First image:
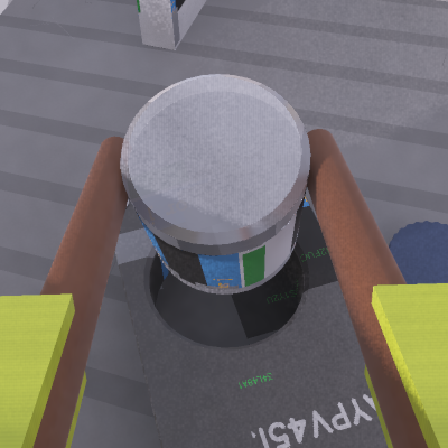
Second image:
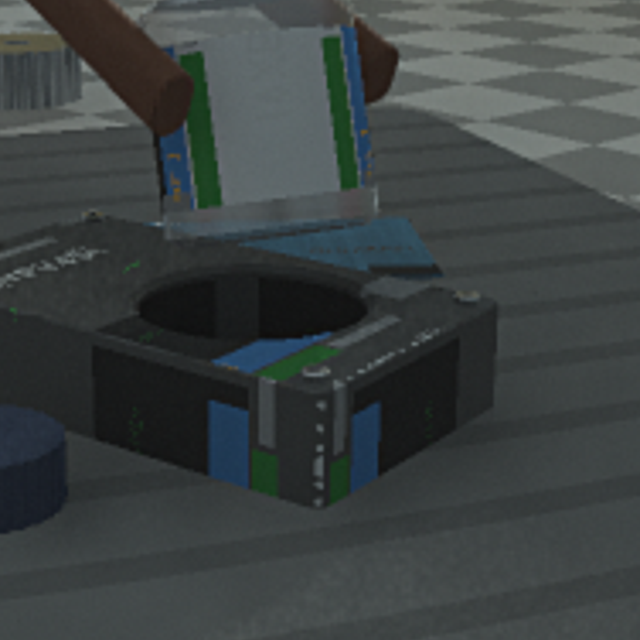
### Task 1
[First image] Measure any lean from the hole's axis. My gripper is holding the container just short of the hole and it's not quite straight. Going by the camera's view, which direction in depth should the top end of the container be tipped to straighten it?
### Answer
Away from the camera
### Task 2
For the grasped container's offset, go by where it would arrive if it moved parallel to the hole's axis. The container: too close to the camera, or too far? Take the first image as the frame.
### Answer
Too far
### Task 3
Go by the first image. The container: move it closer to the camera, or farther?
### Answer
Closer
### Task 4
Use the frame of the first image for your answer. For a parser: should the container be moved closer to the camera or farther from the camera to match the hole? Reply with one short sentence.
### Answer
It should be moved closer to the camera.
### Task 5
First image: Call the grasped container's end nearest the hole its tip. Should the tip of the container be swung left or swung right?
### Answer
It should be swung left.
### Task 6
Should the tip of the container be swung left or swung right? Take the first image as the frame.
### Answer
It should be swung left.
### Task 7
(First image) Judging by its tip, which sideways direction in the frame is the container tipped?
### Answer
Right
